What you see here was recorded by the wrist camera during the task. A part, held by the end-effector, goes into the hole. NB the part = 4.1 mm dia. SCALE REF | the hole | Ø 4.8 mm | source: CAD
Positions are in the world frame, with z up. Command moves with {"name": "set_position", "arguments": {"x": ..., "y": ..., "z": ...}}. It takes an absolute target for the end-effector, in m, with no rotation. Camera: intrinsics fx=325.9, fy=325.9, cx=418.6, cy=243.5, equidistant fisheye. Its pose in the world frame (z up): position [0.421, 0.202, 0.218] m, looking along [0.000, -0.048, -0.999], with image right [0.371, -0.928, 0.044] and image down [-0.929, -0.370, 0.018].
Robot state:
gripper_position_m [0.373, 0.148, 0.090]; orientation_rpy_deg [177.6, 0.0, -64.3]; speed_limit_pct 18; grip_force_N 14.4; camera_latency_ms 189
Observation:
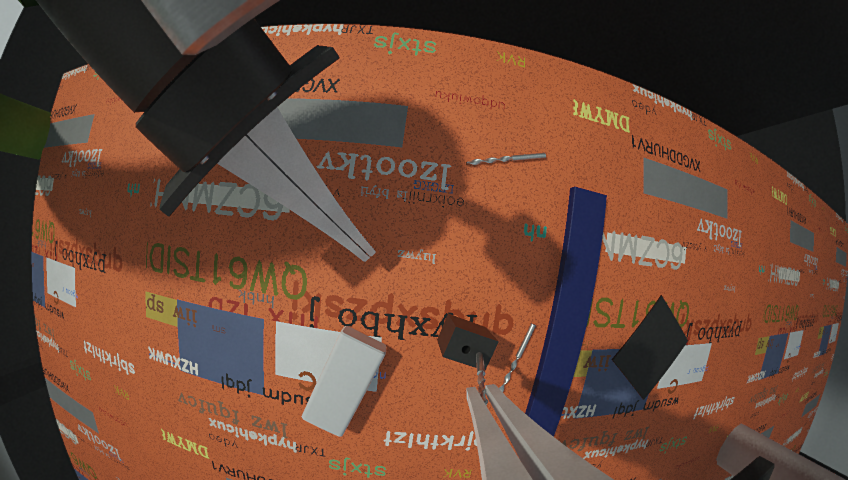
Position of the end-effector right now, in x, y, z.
[0.373, 0.148, 0.090]

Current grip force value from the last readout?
14.4 N

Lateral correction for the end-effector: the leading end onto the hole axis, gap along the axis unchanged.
{"name": "set_position", "arguments": {"x": 0.373, "y": 0.155, "z": 0.090}}
